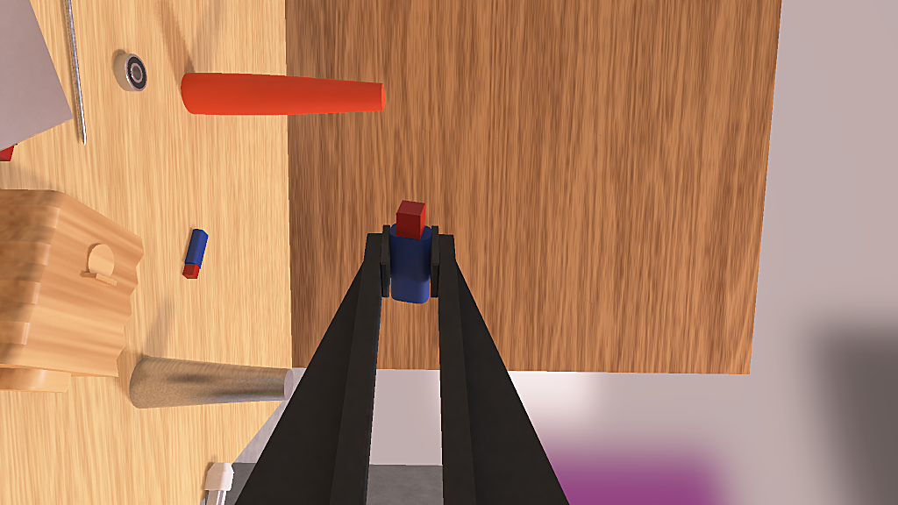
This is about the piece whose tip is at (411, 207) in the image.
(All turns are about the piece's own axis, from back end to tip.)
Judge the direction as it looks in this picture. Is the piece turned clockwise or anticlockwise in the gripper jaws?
clockwise
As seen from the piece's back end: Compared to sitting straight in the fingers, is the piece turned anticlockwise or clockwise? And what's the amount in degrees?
anticlockwise, 11.8°
